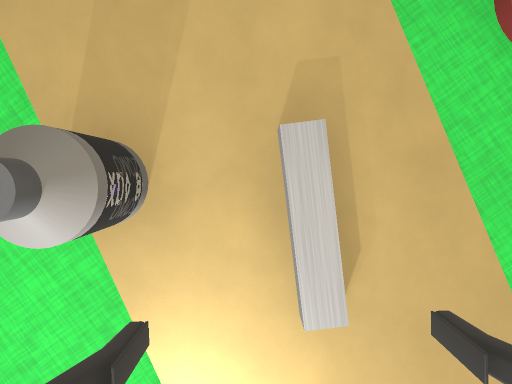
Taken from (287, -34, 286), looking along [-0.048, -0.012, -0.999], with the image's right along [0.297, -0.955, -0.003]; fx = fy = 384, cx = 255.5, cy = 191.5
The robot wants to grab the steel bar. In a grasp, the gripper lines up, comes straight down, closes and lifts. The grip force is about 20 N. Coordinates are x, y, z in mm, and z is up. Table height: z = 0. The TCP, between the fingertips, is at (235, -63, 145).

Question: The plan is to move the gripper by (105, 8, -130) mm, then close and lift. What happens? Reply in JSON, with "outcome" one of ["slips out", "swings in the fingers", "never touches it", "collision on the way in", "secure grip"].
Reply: {"outcome": "never touches it"}

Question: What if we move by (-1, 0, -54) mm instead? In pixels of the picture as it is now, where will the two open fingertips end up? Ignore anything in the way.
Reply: (178, 290) and (382, 283)

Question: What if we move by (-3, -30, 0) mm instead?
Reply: (222, 363) and (503, 353)

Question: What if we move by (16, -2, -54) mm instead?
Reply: (191, 260) and (396, 252)
